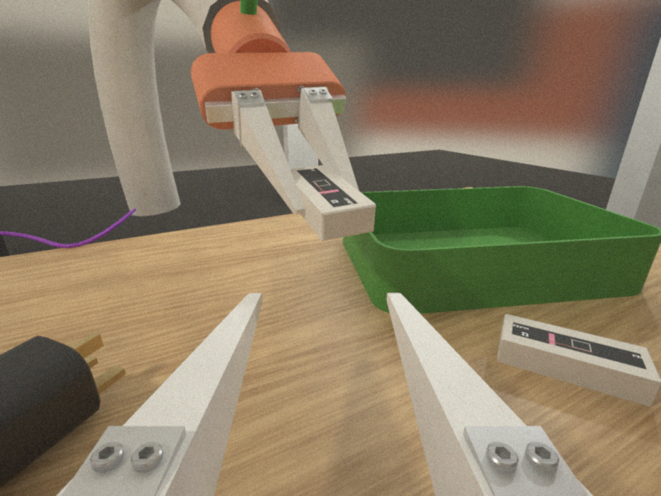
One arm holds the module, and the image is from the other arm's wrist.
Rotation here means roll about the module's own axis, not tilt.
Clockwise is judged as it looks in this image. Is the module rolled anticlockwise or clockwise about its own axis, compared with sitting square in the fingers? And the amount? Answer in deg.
0 deg
